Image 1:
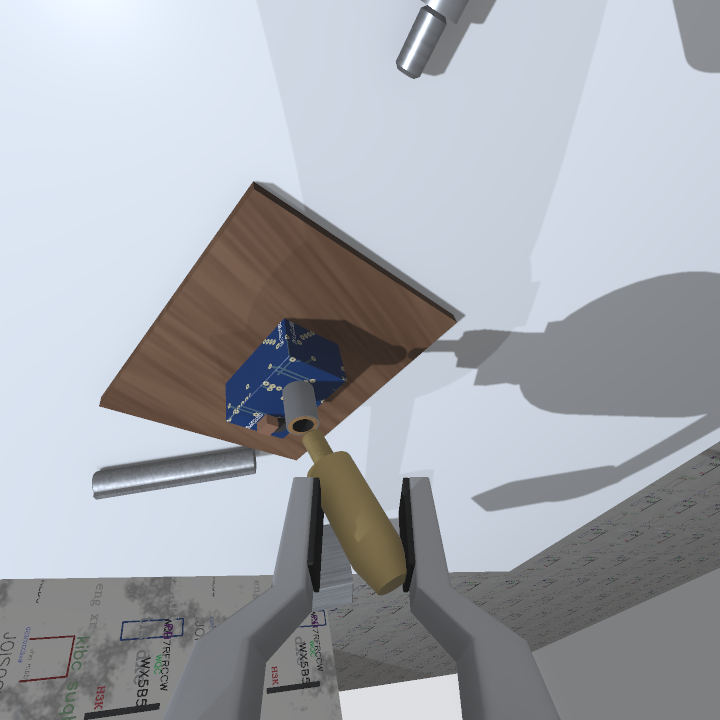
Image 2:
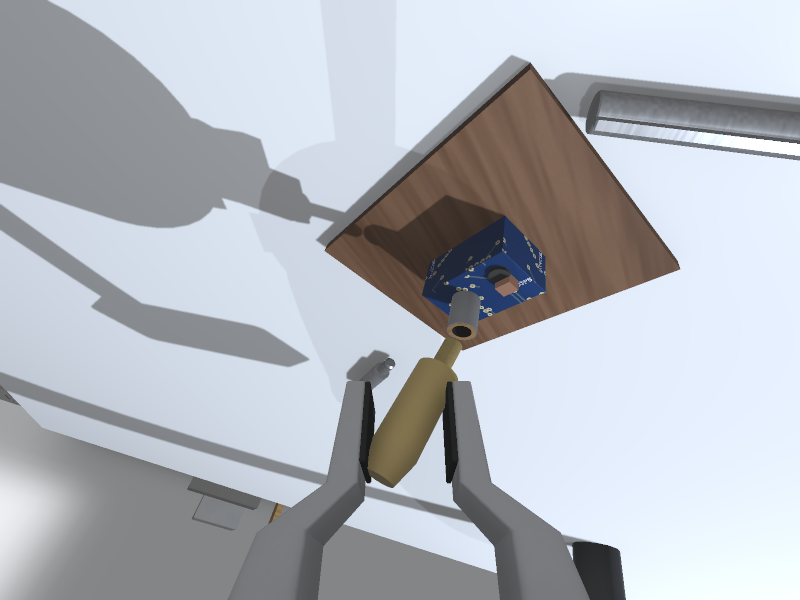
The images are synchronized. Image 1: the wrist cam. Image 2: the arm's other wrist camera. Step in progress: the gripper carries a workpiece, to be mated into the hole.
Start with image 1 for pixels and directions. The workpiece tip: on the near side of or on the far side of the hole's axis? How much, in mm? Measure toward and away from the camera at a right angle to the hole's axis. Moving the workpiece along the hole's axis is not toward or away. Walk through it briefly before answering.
Image 1: tip at [310, 434], hole at [303, 425]
Image 2: tip at [454, 341], hole at [461, 331]
Let g be the gap along the axis, d the offset away from image 1's camera, and s the offset to the right in image 1
s ≈ 1.6 mm
In image 1 it looks 2.6 mm out along the axis: 0.81 g + 0.58 d = 2.6
In image 2 it looks 3.2 mm out along the axis: 0.82 g - 0.58 d - 0.01 s = 3.2
Solving: g = 3.6 mm, d = -0.5 mm
Final answer: 0.5 mm to the near side
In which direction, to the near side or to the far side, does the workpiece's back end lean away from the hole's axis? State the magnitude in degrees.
0 degrees
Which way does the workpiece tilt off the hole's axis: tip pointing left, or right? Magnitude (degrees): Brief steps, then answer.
Tip at [310, 434]
30 mm back along its center line: [366, 535]
If it were straight, that would be at [328, 549]
The difference has a component of 40.2 px right
At about 4.61 px/mm, that's 40.2 / 4.61 = 8.7 mm
Its back end leans asin(8.7 / 30) = 17° that way, so its tip points left
Final answer: 17 degrees left
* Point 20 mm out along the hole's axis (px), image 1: [312, 494]
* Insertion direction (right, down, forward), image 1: [-0.20, -0.71, 0.67]
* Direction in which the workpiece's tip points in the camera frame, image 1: [-0.48, -0.64, 0.60]
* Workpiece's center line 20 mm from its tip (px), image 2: [422, 399]
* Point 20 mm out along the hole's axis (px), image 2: [452, 394]
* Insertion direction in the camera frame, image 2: [0.20, -0.76, 0.62]
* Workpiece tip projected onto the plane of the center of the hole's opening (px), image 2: [456, 331]
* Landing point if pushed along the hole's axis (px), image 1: [309, 423]
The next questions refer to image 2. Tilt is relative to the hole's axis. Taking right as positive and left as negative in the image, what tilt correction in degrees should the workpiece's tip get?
-17°
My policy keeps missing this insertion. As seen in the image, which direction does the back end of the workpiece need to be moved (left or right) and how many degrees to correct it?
Right, 17 degrees
